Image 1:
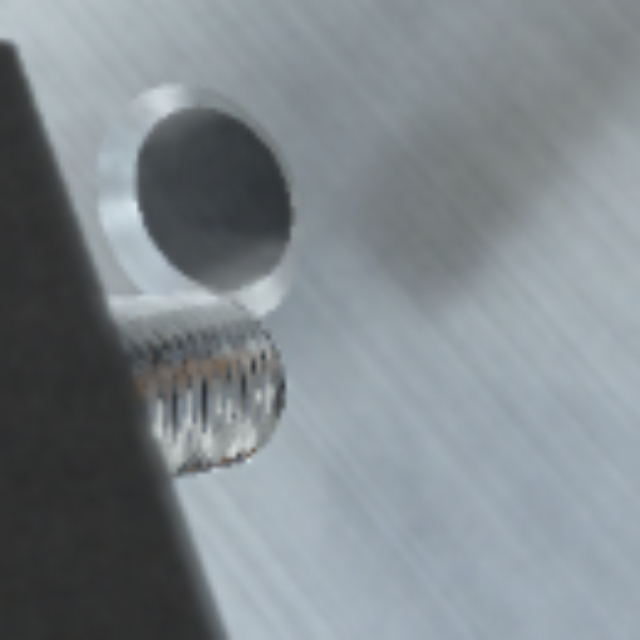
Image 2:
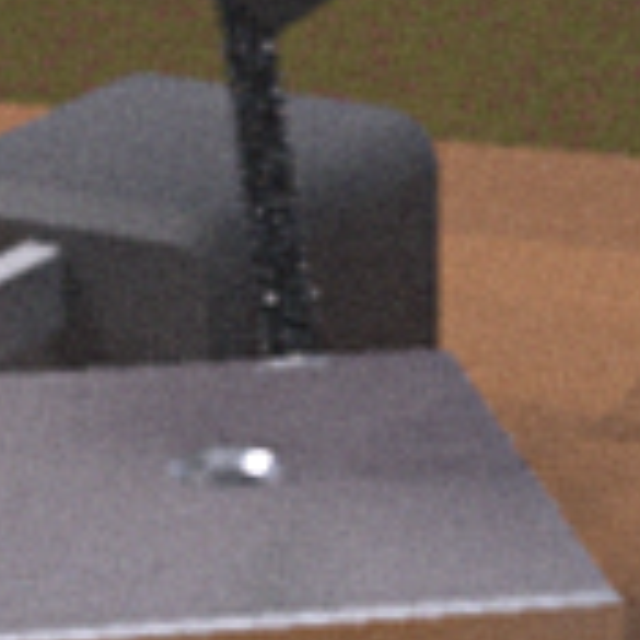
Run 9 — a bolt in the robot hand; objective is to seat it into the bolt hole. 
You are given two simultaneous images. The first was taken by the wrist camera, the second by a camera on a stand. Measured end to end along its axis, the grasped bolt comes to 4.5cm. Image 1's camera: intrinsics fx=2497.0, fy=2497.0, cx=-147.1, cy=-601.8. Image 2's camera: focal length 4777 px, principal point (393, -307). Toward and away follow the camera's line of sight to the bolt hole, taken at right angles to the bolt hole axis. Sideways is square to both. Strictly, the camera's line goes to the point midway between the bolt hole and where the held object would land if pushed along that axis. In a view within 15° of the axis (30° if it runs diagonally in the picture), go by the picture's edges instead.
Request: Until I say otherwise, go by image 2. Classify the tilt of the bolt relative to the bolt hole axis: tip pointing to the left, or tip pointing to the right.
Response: Right

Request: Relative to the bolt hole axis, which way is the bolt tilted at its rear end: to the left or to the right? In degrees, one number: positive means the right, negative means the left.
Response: -8

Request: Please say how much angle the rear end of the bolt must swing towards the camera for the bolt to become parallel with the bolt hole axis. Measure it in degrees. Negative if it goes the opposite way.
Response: 18

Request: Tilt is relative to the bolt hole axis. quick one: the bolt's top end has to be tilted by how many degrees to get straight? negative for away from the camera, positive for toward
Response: +18°

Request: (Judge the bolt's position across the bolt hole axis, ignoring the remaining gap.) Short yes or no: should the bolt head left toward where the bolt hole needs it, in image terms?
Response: Yes

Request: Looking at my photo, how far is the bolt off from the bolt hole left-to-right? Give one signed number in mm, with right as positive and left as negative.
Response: +5.7 mm
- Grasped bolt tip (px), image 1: (211, 379)
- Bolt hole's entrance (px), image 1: (197, 205)
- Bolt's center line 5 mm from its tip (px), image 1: (161, 385)
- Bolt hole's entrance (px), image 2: (223, 468)
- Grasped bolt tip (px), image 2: (292, 366)
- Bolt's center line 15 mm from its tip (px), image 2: (268, 186)
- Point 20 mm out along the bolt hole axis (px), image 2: (223, 236)
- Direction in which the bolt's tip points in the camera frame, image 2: [0.14, 0.98, -0.13]
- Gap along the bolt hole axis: 0.81 cm
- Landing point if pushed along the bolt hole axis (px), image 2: (292, 459)
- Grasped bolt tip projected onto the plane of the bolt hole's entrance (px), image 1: (318, 313)

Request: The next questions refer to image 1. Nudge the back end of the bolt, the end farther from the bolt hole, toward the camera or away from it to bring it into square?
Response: Away from it

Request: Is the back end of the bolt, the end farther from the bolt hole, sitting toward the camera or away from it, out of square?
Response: Toward the camera
